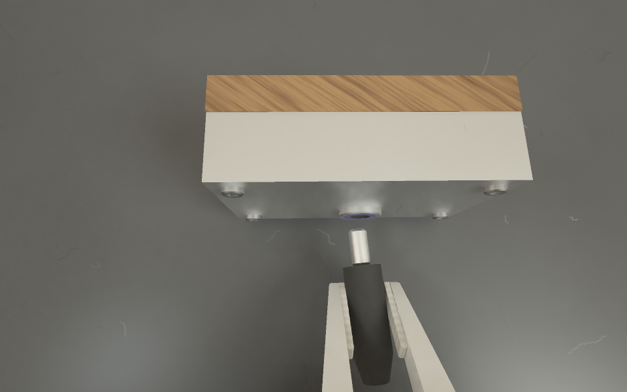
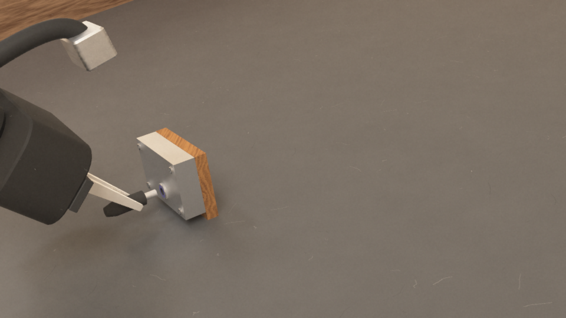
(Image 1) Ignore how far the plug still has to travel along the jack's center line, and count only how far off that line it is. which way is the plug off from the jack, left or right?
left
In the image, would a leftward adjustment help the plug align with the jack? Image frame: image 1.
No
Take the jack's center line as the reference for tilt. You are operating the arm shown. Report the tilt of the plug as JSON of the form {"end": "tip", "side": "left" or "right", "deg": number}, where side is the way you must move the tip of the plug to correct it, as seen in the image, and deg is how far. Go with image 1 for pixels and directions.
{"end": "tip", "side": "right", "deg": 5}
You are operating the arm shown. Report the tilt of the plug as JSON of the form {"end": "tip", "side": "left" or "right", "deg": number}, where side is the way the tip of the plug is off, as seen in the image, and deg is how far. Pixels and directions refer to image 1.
{"end": "tip", "side": "left", "deg": 5}
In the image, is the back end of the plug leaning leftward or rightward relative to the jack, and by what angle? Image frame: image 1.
Rightward, 5°
